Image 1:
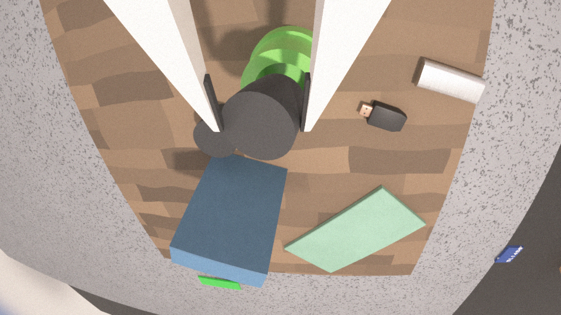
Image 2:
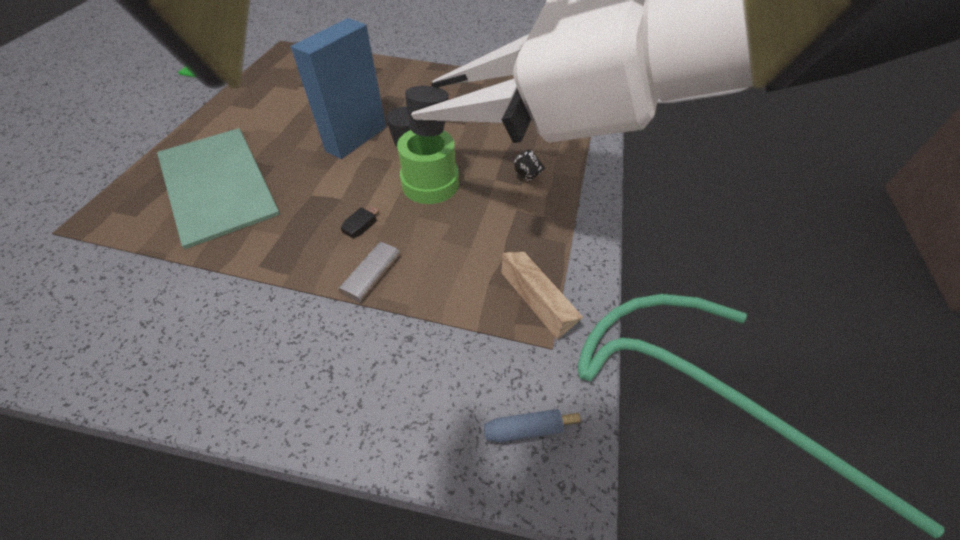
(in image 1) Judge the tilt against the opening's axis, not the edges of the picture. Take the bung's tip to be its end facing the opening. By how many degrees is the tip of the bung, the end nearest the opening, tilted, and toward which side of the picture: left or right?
10° to the right
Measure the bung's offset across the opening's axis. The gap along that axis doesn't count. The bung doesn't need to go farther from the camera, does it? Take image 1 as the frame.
Yes, it does.
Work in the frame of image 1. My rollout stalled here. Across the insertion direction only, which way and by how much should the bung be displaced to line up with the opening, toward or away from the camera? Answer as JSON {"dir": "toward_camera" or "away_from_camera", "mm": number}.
{"dir": "away_from_camera", "mm": 2}
